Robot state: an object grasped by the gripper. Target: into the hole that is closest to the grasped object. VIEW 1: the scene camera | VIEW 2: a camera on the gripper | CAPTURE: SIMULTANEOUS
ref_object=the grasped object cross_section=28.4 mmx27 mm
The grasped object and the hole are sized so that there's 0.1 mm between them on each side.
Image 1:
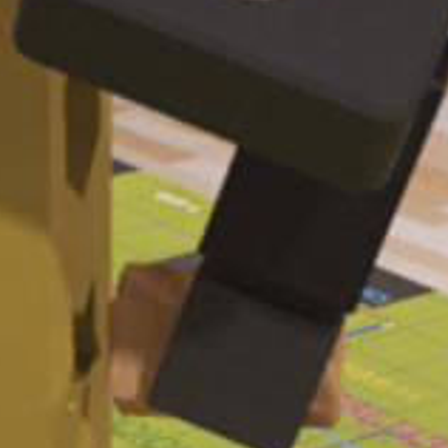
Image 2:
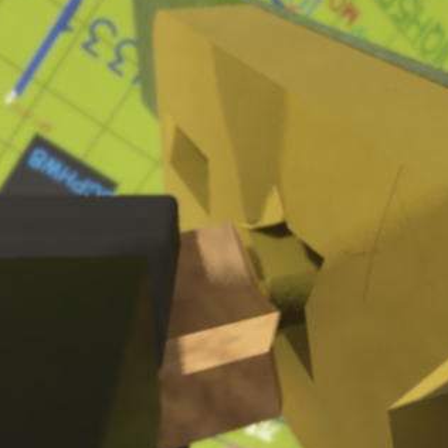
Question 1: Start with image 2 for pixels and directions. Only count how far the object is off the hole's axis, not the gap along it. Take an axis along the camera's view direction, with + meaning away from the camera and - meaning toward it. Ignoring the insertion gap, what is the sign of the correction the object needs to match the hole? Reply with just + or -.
-
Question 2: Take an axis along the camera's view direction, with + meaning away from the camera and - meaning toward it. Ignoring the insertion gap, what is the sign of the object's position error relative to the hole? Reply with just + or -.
+
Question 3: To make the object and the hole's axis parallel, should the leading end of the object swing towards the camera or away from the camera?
away
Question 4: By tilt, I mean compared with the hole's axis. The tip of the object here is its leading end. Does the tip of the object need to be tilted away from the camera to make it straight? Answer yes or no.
yes
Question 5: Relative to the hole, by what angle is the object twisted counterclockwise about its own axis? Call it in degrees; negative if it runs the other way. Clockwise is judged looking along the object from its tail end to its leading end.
3
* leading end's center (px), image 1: [113, 340]
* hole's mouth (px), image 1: [84, 359]
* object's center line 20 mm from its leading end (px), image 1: [223, 347]
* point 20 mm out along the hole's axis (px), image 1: [193, 368]
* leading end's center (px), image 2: [254, 319]
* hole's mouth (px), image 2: [277, 274]
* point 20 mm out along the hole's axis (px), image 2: [143, 300]
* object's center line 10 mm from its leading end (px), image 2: [190, 336]
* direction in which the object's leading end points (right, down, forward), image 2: [0.94, -0.24, 0.25]
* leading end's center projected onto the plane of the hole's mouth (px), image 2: [281, 314]
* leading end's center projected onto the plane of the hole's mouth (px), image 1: [91, 338]
